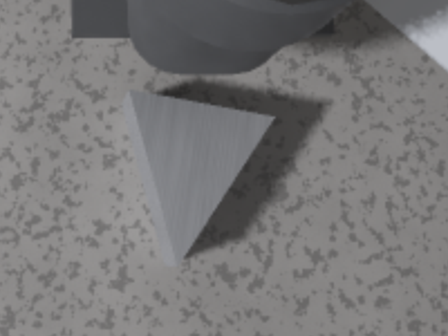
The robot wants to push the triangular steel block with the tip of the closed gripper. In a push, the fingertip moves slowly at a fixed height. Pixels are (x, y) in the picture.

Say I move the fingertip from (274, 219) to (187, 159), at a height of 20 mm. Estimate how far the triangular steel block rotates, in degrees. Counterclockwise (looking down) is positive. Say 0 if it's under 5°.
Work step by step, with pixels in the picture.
In the picture, it goes mostly left.
The center of mass is at (186, 160).
The push's line passes through the center of mass.
Pushing left, through the center of mass, slides it with almost no turn.
Answer: 0
